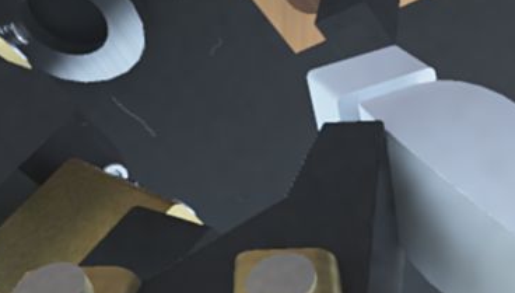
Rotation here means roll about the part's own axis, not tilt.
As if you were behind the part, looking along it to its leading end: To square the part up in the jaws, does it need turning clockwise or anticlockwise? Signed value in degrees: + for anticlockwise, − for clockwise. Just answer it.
-4
